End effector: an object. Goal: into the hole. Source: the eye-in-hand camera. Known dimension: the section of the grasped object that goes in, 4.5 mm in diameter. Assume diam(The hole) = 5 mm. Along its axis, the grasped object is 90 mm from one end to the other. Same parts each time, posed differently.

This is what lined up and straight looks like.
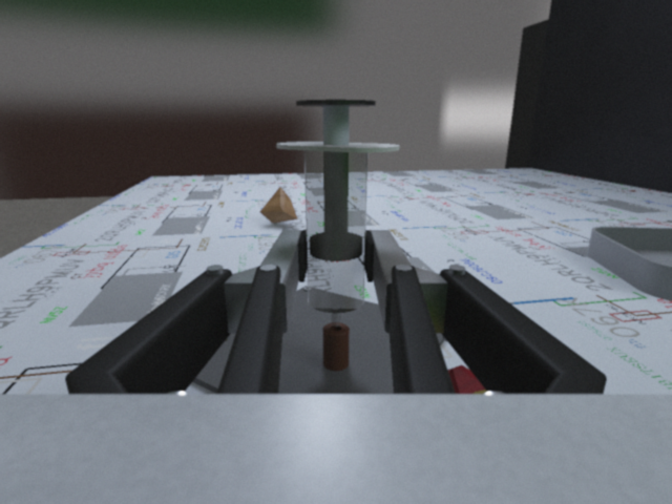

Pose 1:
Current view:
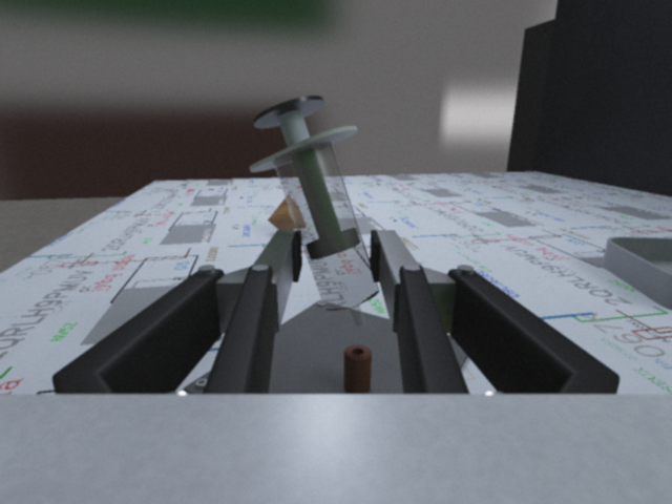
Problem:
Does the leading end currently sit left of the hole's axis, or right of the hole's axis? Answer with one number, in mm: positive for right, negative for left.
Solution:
0.9

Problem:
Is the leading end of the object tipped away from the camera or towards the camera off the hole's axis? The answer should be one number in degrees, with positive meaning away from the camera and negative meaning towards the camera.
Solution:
-9

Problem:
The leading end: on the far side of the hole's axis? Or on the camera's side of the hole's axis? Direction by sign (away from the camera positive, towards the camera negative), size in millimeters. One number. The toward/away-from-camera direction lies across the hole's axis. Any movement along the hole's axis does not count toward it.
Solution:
1.8

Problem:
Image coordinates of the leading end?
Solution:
(360, 324)

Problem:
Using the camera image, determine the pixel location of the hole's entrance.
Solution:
(357, 351)

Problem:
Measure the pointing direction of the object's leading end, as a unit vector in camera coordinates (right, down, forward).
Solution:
[0.32, 0.94, 0.12]

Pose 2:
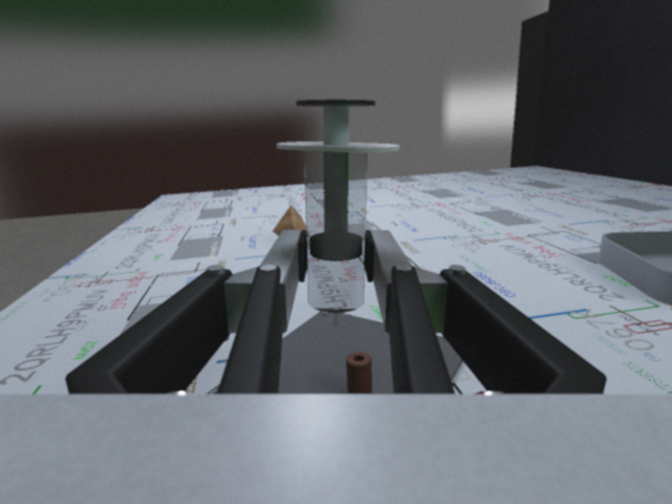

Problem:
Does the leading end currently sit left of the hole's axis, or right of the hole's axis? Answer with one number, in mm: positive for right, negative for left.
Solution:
-9.2

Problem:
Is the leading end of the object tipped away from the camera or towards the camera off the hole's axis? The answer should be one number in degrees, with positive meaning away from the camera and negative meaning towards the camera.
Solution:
0

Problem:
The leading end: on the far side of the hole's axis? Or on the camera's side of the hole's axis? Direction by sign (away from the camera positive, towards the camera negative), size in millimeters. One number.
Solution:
-2.7

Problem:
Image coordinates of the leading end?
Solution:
(336, 324)

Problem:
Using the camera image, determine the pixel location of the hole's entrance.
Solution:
(358, 358)

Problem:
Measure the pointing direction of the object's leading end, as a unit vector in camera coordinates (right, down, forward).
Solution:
[0.00, 0.95, 0.31]

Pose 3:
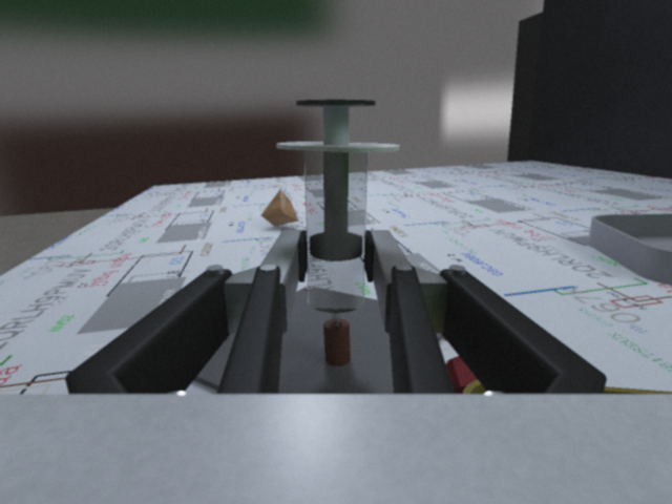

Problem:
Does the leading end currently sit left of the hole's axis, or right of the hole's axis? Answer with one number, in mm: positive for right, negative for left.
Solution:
-0.1

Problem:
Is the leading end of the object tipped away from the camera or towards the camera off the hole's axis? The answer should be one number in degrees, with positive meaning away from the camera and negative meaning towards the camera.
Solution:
0

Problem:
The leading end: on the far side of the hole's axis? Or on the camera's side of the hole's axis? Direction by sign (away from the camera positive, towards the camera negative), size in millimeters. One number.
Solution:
-3.0

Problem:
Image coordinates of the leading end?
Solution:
(336, 324)

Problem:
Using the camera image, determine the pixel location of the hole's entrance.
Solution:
(336, 324)

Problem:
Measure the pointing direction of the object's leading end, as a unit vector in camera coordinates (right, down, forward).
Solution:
[0.00, 0.95, 0.31]

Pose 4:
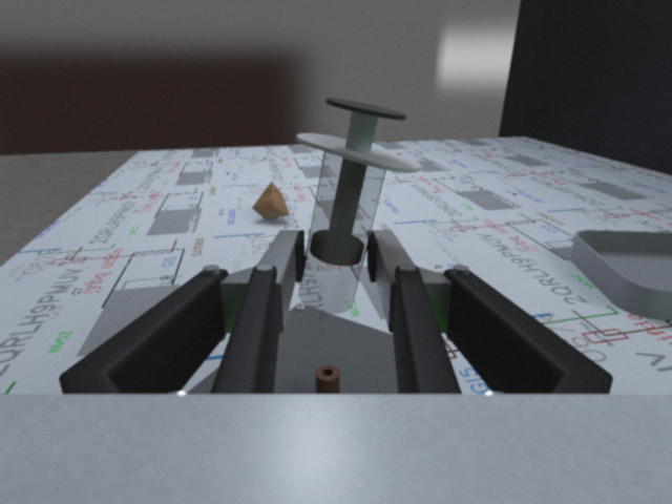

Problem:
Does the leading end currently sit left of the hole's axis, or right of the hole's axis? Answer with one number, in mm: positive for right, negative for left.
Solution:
-2.4

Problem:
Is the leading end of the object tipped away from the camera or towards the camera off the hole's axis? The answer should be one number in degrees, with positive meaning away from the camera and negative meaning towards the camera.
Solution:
0

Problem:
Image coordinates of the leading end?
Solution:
(321, 320)

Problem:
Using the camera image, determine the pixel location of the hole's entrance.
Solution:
(327, 372)

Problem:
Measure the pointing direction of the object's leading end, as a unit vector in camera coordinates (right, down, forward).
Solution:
[-0.19, 0.89, 0.41]

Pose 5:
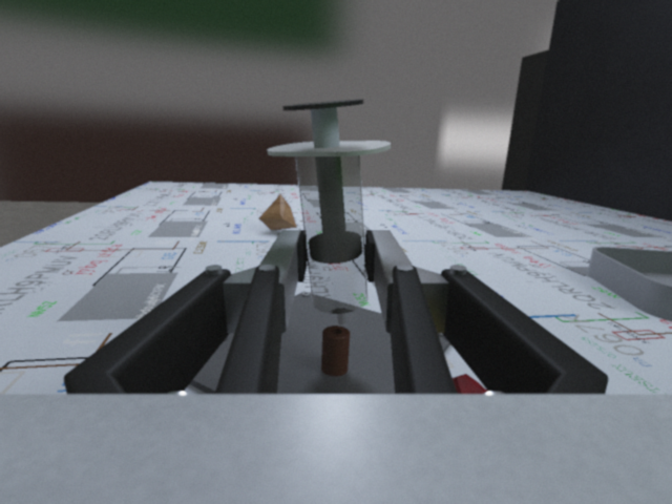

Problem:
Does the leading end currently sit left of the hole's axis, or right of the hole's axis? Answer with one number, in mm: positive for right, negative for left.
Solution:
2.2

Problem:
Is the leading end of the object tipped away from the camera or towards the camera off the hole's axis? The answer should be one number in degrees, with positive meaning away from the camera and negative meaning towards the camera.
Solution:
6

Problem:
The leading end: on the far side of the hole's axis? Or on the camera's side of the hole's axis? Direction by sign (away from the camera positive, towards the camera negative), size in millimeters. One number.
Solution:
7.7

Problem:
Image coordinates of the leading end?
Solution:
(342, 322)

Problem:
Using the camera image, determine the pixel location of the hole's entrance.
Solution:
(336, 331)

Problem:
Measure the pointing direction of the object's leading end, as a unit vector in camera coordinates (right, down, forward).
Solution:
[0.08, 0.93, 0.37]
